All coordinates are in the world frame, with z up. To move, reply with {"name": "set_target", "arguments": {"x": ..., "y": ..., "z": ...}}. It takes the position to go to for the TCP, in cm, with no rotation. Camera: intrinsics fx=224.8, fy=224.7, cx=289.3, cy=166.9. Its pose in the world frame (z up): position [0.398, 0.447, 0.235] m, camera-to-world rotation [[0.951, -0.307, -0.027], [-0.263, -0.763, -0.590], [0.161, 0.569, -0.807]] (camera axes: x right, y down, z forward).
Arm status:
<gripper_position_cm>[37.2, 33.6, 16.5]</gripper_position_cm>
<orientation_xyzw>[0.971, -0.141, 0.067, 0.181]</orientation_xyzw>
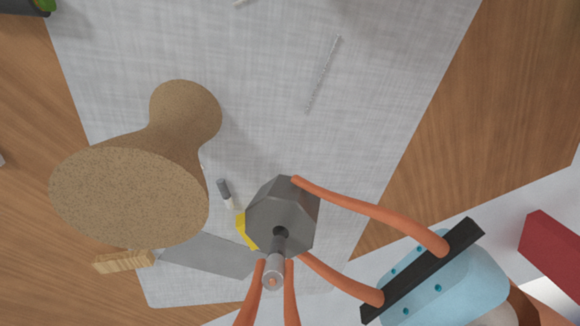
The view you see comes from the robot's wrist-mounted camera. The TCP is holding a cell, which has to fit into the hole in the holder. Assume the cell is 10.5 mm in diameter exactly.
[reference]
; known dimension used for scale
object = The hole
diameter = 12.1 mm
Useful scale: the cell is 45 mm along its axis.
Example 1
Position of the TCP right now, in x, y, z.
[37.2, 33.6, 16.5]
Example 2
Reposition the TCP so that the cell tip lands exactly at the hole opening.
{"name": "set_target", "arguments": {"x": 37.4, "y": 33.4, "z": 15.7}}
